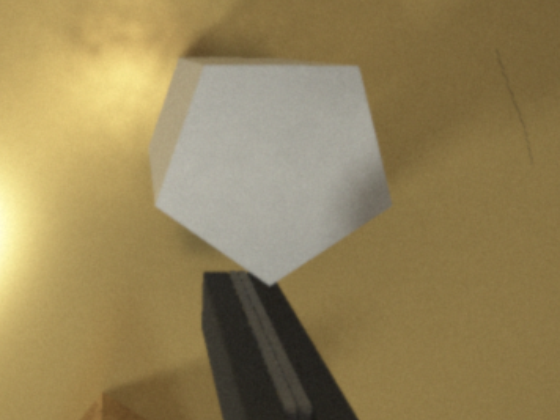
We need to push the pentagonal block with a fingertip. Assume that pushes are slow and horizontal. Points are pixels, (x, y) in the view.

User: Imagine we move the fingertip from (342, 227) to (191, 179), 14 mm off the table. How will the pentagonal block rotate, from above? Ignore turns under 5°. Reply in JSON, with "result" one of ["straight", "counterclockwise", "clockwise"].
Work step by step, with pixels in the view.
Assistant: In the view, it goes mostly left.
The center of mass is at (244, 140). Projected to the push's height, it's at (238, 135).
The push's line passes below the center of mass.
Pushing left, below the center of mass, turns it clockwise.
Answer: {"result": "clockwise"}
